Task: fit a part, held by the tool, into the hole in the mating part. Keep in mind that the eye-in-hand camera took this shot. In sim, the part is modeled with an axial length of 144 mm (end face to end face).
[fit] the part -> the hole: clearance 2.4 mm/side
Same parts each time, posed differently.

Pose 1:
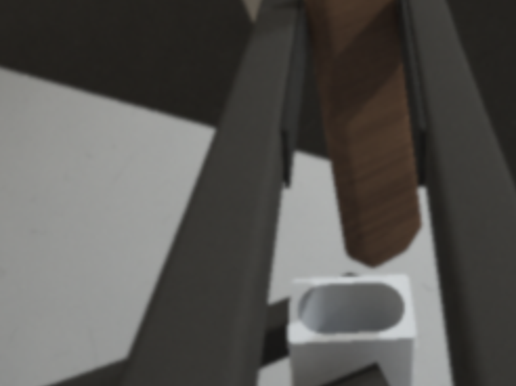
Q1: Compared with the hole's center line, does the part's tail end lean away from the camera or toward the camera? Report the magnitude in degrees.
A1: 1° away
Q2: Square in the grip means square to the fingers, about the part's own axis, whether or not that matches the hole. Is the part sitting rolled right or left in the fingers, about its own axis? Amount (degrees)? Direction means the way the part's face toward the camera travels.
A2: 30° right
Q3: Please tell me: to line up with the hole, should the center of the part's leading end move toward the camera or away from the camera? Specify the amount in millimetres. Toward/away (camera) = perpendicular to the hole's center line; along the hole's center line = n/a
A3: 1 mm toward
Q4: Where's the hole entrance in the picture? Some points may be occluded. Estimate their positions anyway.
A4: (351, 307)

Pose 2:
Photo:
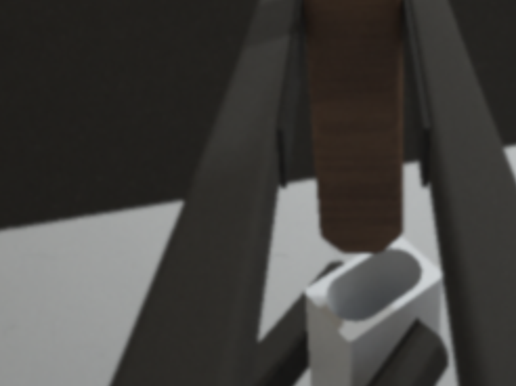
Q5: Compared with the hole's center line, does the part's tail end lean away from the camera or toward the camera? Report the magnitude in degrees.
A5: 1° toward
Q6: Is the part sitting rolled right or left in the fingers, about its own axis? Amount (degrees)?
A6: 0°
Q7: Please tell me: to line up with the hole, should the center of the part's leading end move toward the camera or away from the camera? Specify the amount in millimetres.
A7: 1 mm toward
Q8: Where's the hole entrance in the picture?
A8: (374, 282)

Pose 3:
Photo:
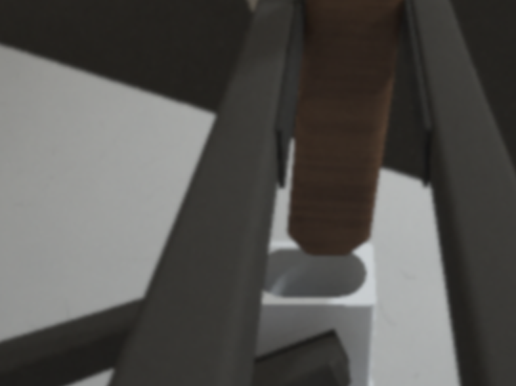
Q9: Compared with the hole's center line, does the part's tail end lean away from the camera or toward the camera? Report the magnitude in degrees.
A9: 0°
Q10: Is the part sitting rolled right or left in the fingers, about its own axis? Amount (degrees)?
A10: 4° right
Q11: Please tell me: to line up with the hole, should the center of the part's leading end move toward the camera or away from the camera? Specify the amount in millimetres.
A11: 3 mm toward
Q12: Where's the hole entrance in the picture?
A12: (311, 272)

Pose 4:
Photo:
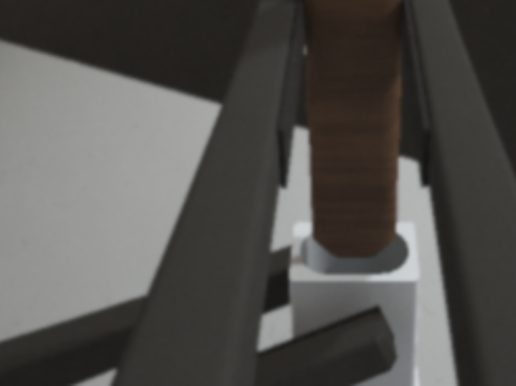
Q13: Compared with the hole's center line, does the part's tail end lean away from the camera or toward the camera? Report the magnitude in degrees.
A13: 0°
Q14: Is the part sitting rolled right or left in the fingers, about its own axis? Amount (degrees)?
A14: 0°
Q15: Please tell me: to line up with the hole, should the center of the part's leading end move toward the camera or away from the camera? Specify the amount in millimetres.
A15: 0 mm
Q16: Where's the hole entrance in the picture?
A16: (354, 250)

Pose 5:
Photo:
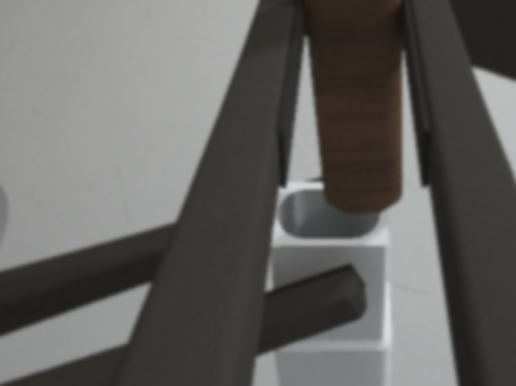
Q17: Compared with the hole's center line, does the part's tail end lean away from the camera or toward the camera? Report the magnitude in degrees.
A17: 0°
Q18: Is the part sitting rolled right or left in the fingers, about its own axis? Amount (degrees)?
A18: 0°
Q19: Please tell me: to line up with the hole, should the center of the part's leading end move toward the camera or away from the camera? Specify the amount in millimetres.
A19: 1 mm toward
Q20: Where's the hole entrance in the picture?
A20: (328, 212)

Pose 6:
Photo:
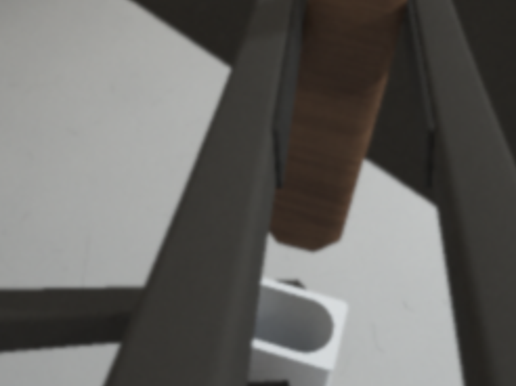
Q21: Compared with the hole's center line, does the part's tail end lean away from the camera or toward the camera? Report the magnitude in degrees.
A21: 1° away
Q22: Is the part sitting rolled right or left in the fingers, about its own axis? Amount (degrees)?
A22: 7° left
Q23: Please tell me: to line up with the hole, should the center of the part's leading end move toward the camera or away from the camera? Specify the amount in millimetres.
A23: 7 mm toward
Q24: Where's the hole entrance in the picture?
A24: (280, 317)

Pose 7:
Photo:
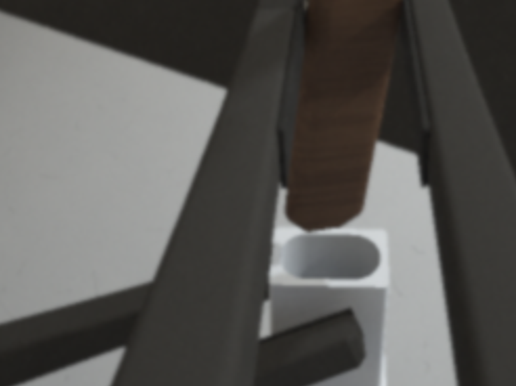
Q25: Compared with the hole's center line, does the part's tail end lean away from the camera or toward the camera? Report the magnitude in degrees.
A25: 5° toward
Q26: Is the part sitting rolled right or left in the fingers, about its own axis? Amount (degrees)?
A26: 16° right
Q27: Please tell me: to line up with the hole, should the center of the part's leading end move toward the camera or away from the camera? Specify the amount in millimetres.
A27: 1 mm away
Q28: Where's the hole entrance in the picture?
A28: (330, 255)

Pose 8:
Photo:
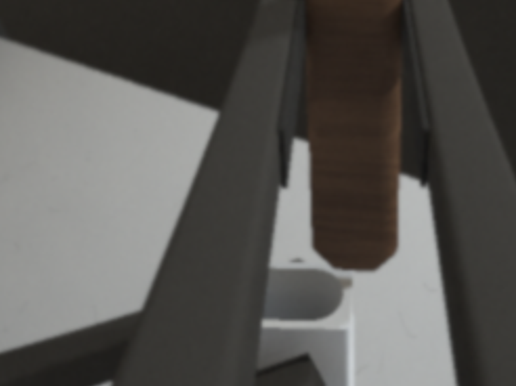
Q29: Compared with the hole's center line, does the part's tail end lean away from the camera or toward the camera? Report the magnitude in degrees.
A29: 4° away
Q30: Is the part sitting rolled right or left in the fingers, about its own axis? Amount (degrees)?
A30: 6° left
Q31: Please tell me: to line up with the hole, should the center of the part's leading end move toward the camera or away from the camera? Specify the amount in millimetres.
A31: 2 mm toward
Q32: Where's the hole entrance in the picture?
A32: (286, 293)
